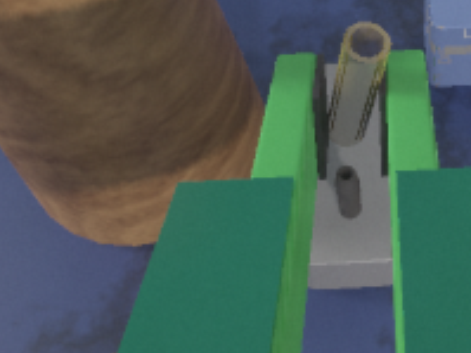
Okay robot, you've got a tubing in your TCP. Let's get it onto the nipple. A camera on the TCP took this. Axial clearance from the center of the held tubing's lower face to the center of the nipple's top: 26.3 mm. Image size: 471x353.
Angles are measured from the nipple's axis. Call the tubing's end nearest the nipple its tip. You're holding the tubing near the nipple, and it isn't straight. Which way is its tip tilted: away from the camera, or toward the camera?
away
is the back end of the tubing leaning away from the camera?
no
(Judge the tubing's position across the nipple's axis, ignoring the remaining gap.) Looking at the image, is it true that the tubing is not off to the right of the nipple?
No
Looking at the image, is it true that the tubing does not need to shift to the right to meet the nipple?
Yes
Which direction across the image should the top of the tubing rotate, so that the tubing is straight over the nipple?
Left
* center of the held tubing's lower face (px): (345, 128)
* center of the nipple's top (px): (346, 174)
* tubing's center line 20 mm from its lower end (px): (355, 88)
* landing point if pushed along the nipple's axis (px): (351, 174)
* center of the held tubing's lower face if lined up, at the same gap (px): (340, 129)
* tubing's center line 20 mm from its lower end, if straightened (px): (340, 86)
